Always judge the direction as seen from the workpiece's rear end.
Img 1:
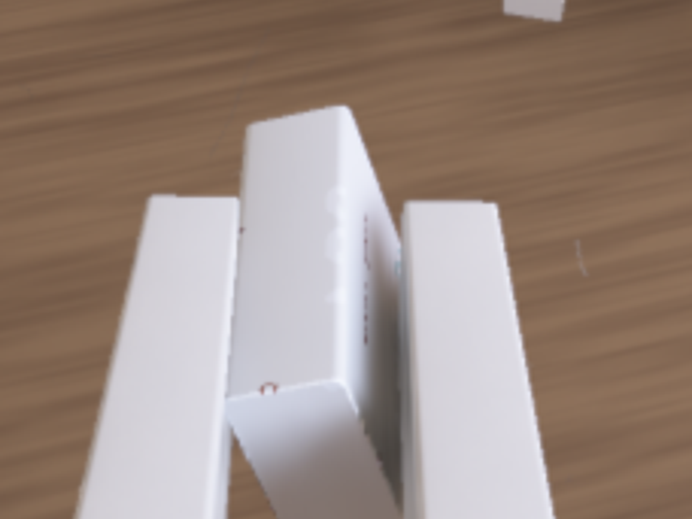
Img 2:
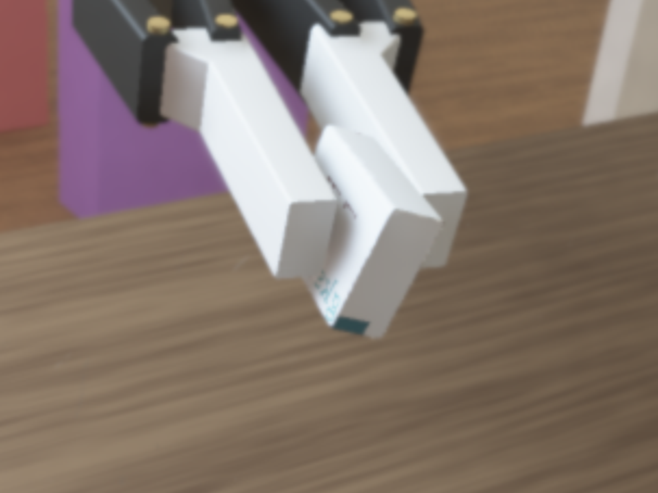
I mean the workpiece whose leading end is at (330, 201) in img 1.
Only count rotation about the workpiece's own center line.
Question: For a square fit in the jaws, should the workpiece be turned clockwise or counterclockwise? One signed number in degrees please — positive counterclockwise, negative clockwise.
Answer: -17
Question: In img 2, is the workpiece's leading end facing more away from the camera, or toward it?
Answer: Toward
